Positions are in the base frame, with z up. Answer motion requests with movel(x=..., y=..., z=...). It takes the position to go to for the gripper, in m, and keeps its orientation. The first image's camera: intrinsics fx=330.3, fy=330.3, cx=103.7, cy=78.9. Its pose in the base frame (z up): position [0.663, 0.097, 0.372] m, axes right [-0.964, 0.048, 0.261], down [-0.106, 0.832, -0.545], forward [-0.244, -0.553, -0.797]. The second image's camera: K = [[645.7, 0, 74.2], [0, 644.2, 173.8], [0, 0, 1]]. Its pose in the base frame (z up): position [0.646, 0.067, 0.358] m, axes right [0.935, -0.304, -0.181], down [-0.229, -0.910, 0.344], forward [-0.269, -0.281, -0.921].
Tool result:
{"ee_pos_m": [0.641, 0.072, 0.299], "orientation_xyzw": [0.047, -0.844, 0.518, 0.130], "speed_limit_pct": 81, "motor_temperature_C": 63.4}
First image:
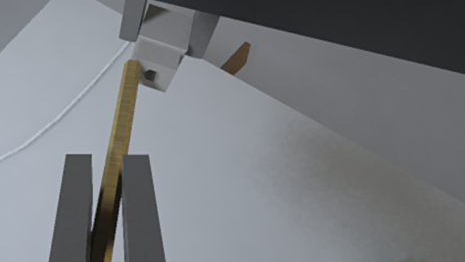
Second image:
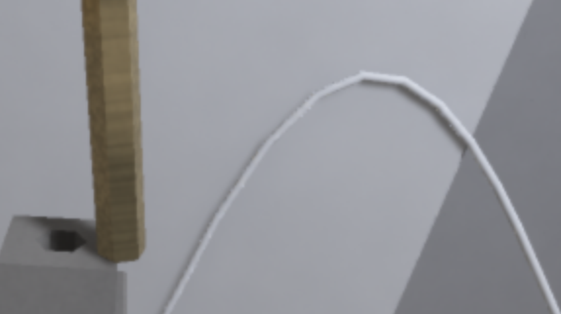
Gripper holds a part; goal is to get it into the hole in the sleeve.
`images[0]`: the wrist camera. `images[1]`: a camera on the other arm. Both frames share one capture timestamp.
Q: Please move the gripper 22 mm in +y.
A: movel(x=0.641, y=0.094, z=0.299)
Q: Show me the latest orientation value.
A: [0.047, -0.844, 0.518, 0.130]
